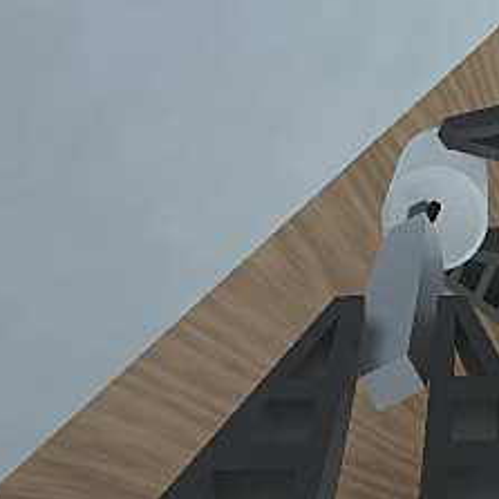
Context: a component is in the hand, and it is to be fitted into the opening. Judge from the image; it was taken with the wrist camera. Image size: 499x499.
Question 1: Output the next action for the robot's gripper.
Tilt the component's back end 2 degrees left and 4 degrees towards the camera, pivoting on its tip. Turn it 35 degrees counterclockwise, as seen from its back end. Shift the component 3.1 mm right and 0.9 mm away from the camera. Then guide it straight in.
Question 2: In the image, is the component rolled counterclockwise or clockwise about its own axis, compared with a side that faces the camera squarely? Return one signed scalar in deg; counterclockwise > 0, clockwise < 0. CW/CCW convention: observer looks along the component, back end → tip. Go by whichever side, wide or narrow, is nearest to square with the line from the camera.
35
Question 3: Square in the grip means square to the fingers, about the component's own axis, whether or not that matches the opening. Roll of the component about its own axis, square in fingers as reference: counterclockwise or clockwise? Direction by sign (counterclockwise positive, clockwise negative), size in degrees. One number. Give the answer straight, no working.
27
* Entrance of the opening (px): x=431, y=212
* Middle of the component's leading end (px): x=418, y=207
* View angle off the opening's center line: 25 degrees
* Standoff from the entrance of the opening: 0.3 mm
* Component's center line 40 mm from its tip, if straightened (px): x=393, y=319
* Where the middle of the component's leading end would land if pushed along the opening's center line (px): x=418, y=206
